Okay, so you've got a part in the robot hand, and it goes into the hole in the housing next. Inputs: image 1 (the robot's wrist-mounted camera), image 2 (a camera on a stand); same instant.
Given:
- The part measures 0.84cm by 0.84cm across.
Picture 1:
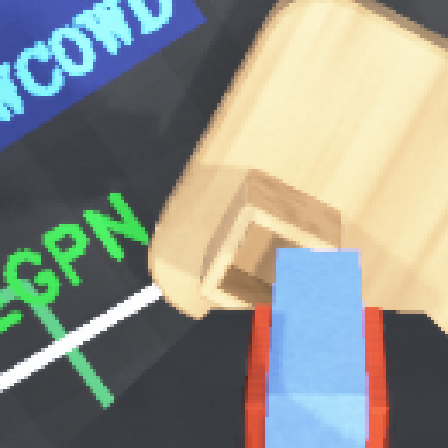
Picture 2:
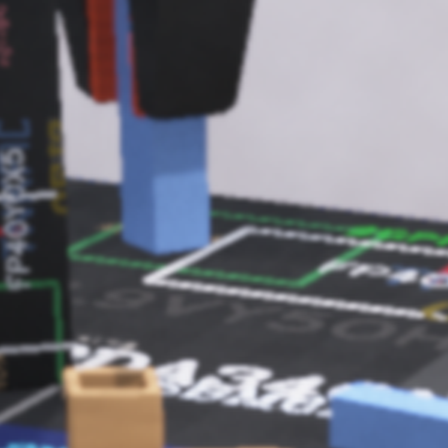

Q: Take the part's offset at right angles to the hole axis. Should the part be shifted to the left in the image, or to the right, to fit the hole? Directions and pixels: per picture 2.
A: It should be shifted to the left.
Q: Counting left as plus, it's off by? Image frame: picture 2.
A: -8.0 mm
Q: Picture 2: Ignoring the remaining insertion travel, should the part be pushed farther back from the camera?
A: Yes.
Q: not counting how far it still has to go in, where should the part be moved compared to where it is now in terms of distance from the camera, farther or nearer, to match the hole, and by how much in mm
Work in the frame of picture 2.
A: farther, 1.6 mm
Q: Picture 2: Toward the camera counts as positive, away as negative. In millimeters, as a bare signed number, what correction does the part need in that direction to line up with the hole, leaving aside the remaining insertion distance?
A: -1.6
